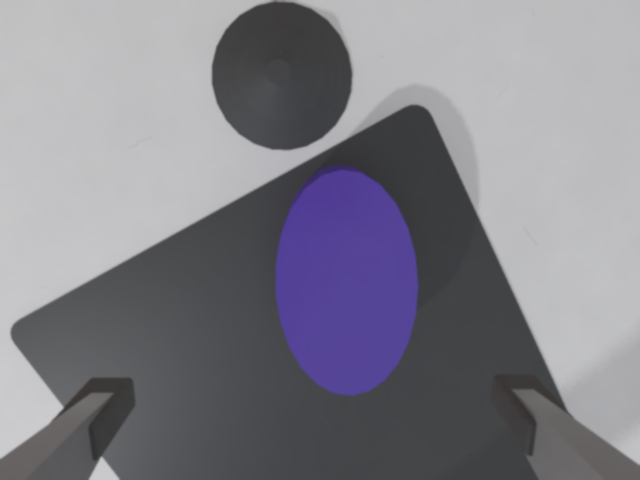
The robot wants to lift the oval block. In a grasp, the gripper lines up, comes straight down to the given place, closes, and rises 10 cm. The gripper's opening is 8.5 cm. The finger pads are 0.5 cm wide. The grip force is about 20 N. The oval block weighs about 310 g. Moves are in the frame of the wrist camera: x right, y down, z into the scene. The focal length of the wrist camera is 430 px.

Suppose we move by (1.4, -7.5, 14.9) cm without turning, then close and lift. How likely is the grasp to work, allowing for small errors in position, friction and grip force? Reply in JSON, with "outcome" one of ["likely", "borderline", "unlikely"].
{"outcome": "unlikely"}

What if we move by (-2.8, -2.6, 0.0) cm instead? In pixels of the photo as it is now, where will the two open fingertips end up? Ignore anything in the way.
(18, 282) and (375, 281)

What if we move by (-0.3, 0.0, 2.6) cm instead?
(163, 360) and (446, 358)

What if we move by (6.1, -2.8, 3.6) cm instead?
(374, 263) and (636, 262)

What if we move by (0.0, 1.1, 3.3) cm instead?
(179, 389) and (449, 387)

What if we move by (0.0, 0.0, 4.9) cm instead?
(195, 342) and (436, 341)
